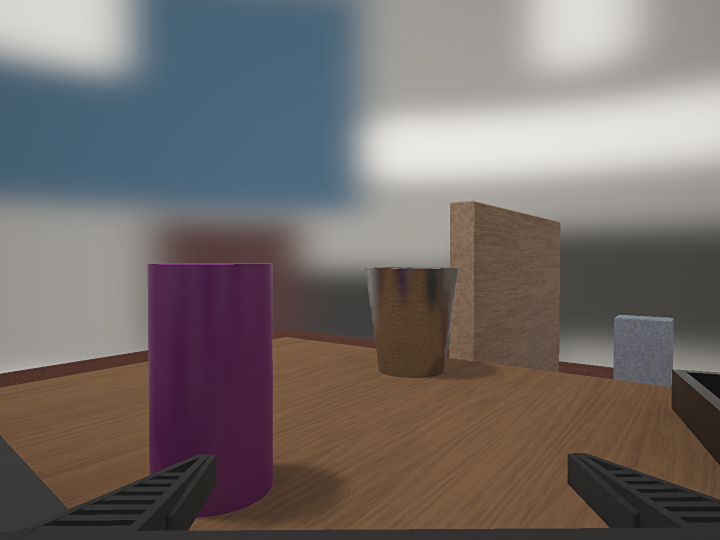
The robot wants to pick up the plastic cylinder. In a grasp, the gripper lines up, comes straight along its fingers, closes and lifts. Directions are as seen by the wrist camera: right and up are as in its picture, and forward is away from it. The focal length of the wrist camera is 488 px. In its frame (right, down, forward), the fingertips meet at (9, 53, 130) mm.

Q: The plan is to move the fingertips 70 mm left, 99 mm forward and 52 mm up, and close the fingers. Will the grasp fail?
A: No.

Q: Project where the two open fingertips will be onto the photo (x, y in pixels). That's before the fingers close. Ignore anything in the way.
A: (129, 271) and (329, 271)

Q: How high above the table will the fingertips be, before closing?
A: 104 mm

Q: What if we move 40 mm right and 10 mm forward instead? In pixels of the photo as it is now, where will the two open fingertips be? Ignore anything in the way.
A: (369, 455) and (693, 453)

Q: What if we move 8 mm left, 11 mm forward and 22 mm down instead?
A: (199, 531) and (521, 529)

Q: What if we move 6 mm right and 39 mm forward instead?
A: (266, 423) and (535, 422)

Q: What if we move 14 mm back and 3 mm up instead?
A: (199, 482) and (591, 480)
